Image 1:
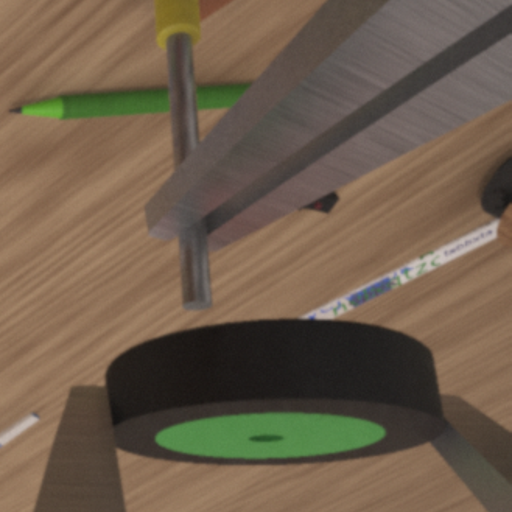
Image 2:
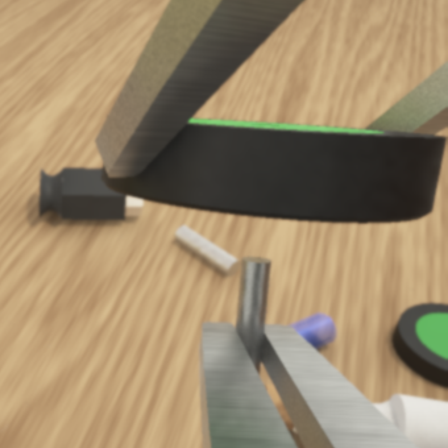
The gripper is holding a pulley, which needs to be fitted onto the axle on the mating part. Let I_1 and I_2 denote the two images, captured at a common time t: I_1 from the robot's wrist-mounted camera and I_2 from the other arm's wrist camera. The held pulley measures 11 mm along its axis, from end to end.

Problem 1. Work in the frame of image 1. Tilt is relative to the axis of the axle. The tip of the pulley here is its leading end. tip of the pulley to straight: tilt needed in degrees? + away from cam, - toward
-2°
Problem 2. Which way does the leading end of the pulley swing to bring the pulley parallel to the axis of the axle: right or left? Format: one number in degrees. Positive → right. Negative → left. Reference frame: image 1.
-1
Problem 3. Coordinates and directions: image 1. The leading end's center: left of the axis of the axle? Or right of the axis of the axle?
Right
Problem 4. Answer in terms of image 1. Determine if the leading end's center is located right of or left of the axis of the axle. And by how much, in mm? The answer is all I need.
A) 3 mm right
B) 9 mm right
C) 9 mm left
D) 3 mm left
B
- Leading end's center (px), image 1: (260,369)
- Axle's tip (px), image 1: (197,305)
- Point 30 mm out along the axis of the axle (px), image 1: (209,486)
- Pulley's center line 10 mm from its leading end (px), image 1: (265,432)
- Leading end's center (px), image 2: (254,194)
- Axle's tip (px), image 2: (256,259)
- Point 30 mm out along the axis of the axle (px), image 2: (273,83)
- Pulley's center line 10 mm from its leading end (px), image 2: (263,130)
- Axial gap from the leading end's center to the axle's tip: 12 mm
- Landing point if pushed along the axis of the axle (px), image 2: (247,270)
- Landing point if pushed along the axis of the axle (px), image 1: (253,295)
